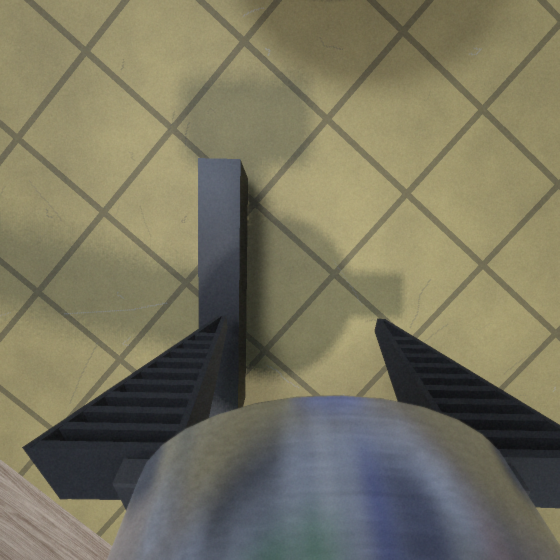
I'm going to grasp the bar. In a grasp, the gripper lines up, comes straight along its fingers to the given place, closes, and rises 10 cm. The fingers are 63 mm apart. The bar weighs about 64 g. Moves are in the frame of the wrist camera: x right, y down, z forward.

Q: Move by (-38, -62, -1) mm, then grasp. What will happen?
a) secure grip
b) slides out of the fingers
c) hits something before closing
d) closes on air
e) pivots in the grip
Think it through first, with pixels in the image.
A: Open fingertips: (135, 173) and (285, 177)
Their height above the table: 37 mm
Way in: clear.
Between the pads: nothing. They close 5 mm short of it.
Answer: d

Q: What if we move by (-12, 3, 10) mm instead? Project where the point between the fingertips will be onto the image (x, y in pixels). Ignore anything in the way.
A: (272, 325)

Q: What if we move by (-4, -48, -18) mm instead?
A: (294, 197)

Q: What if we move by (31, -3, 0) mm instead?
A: (373, 316)
